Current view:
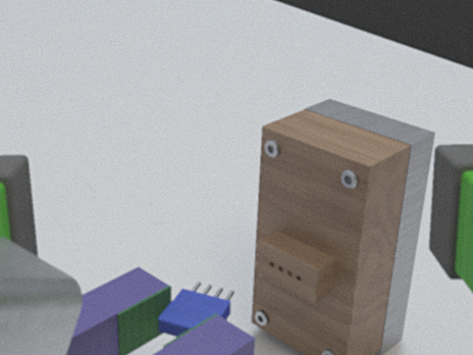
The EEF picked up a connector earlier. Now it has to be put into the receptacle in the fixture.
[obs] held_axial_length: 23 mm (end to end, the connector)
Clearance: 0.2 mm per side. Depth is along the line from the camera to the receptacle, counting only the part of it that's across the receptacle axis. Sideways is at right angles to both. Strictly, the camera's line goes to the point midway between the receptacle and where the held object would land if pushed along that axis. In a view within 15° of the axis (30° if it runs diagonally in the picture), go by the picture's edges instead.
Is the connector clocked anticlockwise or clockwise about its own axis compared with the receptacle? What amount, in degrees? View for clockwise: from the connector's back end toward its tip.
0 degrees
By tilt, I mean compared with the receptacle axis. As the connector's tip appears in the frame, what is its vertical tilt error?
Tip tilted up
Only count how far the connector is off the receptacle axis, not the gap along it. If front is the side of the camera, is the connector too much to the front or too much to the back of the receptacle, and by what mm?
Too much to the back, 6 mm.
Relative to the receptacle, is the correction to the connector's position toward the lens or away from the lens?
Toward the lens
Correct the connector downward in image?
Yes
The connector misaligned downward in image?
No
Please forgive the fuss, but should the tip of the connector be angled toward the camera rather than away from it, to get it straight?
Yes
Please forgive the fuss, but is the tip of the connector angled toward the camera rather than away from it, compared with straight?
No
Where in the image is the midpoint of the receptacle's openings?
x=284, y=271
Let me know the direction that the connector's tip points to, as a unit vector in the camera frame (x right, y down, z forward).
[0.38, -0.39, 0.84]
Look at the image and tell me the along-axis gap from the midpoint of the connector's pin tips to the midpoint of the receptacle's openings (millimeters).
21
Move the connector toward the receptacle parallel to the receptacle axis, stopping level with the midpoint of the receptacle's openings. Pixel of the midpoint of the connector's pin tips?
x=263, y=260
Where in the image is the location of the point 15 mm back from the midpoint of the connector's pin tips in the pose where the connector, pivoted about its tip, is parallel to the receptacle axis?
x=178, y=309
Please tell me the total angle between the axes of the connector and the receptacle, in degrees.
22
